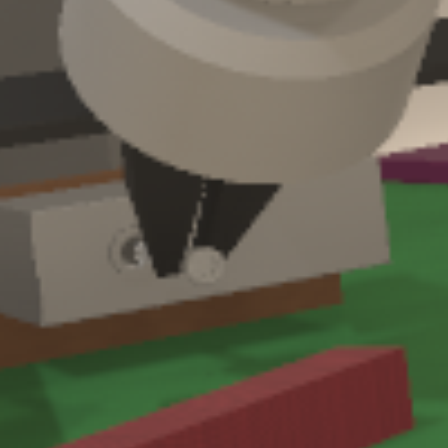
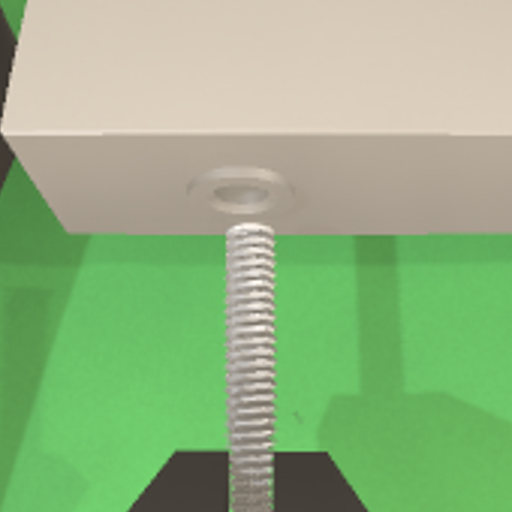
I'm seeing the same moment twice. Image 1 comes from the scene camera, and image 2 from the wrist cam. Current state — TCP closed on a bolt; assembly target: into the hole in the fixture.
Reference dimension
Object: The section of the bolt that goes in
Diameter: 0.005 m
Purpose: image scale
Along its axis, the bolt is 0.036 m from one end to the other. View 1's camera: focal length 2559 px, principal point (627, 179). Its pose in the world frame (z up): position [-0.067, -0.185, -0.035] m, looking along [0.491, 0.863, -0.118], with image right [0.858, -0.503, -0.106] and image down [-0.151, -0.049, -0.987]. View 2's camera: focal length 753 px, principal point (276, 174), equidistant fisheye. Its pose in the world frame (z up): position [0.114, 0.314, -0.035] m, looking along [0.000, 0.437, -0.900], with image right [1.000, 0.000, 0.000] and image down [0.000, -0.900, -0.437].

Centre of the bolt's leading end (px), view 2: (250, 231)
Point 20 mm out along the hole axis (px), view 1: (167, 259)
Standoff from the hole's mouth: 3.5 mm
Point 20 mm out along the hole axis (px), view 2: (237, 399)
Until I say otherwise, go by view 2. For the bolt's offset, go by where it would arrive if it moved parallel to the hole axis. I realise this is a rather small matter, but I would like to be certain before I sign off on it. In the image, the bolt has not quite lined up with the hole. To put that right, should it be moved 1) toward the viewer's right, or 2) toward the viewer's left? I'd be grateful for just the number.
2
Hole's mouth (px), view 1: (135, 252)
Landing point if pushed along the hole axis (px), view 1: (139, 250)
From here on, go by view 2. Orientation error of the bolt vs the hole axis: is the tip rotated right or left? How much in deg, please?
Left, 0.8°
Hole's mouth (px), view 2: (241, 200)
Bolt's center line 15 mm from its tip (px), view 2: (250, 382)
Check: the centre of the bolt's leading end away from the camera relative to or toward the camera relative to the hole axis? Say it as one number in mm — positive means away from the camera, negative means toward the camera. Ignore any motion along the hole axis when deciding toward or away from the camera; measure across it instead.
-0.2
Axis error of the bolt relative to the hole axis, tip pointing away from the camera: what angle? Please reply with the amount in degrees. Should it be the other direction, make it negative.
-0.7
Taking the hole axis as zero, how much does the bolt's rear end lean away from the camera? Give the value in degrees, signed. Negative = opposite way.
0.7
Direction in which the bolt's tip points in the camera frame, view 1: [-0.52, -0.06, 0.85]
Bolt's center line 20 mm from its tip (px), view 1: (178, 259)
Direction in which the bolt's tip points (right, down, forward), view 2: [-0.01, -0.90, 0.43]
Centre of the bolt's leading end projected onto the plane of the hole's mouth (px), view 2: (250, 199)
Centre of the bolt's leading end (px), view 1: (144, 251)
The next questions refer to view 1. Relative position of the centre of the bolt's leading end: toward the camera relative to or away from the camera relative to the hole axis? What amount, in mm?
Away, 0.8 mm
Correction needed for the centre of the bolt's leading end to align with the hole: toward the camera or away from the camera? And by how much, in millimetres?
Toward, 0.8 mm
